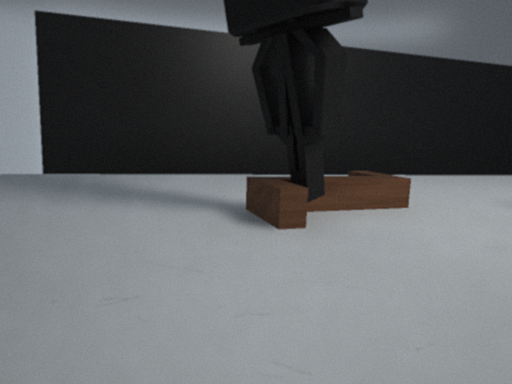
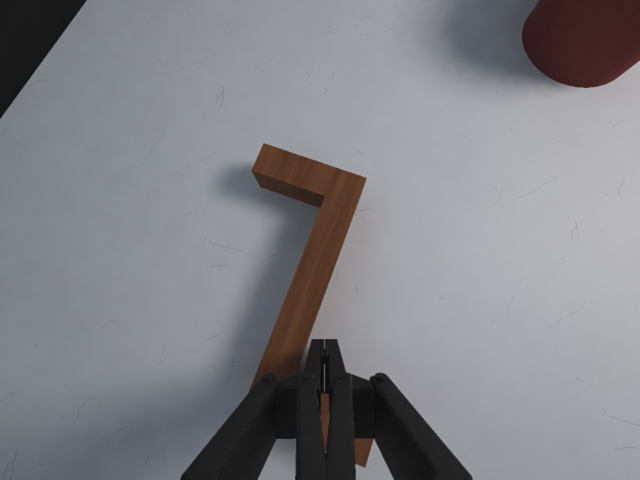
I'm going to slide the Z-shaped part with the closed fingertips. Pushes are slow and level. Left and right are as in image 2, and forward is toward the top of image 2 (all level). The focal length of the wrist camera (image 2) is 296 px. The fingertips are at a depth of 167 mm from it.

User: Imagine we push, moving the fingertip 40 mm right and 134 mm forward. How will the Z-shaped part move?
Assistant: It slides along with almost no turn.

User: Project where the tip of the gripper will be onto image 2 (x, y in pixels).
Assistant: (384, 139)
